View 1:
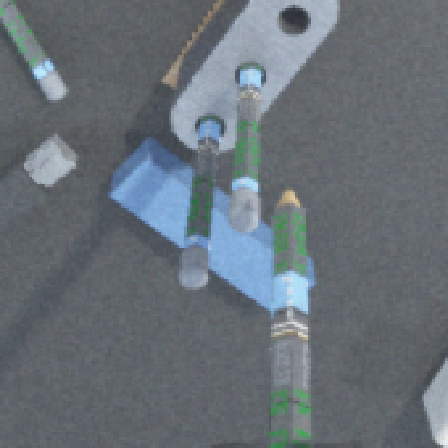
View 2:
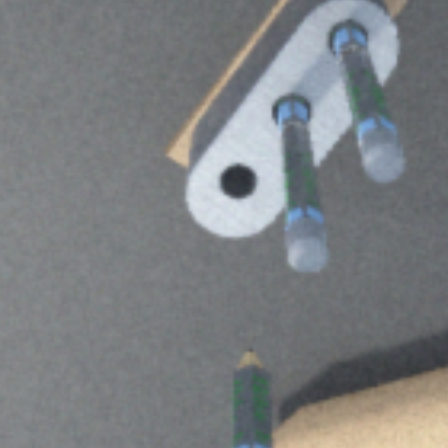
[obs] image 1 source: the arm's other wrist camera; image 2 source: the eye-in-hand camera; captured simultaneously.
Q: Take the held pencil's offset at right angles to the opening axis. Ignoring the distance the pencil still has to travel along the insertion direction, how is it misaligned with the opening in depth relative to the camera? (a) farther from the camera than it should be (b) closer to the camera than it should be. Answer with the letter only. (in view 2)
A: b
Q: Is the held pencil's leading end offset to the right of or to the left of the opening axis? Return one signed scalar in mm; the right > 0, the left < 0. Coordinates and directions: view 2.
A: 2.3
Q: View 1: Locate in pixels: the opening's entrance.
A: (293, 21)
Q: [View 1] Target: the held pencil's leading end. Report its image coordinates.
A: (288, 187)
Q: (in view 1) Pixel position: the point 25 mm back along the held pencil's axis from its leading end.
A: (289, 265)
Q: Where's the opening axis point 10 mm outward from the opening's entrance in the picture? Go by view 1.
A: (294, 36)
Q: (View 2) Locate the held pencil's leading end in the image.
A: (250, 349)
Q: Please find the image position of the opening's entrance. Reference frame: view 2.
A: (238, 181)
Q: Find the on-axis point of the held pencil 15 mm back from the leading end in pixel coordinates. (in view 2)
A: (251, 399)
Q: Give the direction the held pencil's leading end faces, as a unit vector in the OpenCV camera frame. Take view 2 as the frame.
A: [0.03, -0.48, 0.88]
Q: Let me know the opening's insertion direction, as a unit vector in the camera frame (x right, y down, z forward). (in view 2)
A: [0.04, -0.48, 0.88]
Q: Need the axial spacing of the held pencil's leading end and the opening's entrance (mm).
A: 75.5
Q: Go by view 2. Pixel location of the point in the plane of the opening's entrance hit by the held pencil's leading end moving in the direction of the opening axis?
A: (248, 170)
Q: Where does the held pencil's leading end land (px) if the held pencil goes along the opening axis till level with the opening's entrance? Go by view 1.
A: (285, 30)
